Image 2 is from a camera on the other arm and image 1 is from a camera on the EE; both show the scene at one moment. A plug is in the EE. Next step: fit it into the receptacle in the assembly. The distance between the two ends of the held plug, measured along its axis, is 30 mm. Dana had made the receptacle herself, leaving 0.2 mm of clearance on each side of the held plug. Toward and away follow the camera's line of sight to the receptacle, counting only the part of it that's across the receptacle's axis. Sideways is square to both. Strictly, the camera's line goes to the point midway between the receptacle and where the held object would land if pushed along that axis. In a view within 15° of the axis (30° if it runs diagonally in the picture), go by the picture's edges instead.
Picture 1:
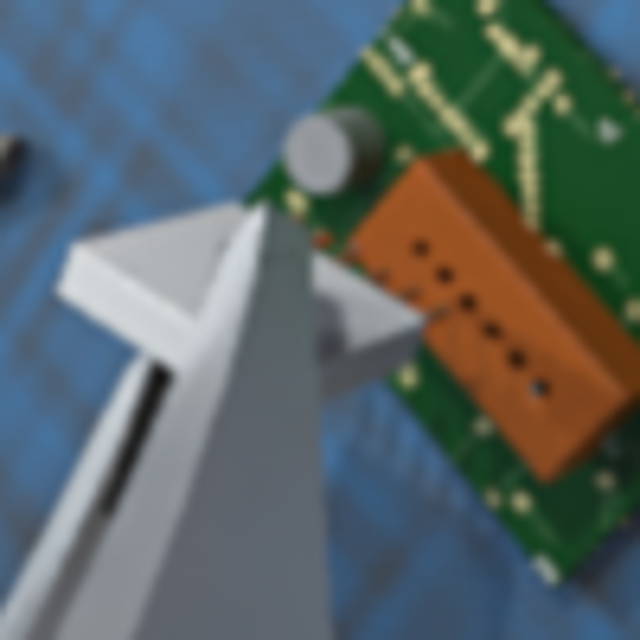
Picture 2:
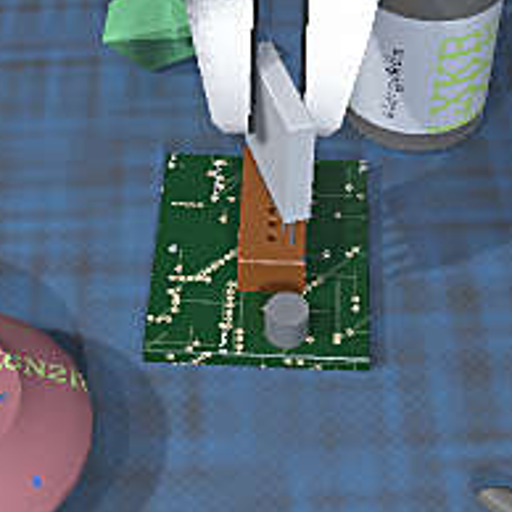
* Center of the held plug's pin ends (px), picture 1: (369, 265)
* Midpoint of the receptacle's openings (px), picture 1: (479, 319)
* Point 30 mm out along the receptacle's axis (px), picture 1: (294, 397)
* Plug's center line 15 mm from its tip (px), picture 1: (273, 298)
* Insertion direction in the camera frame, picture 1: [0.48, -0.01, 0.88]
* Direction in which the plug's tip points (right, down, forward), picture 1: [0.48, -0.01, 0.88]
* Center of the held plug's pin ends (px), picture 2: (275, 207)
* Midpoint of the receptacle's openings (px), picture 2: (274, 202)
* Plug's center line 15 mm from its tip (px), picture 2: (277, 147)
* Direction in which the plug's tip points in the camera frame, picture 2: [0.02, 0.63, 0.78]
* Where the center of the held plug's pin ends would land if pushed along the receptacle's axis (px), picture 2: (274, 238)
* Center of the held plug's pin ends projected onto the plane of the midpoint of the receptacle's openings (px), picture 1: (416, 249)
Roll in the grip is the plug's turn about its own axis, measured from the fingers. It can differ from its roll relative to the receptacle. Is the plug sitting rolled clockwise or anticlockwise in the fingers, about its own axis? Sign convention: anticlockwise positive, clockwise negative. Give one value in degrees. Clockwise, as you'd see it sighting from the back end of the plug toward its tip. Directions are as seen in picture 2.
20.1
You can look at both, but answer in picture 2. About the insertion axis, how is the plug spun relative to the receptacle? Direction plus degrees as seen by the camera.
CCW 20.1°
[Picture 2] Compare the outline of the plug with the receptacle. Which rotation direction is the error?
Counterclockwise
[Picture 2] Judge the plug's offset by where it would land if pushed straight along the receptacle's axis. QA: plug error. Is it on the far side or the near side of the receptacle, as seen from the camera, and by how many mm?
Near side, 9 mm
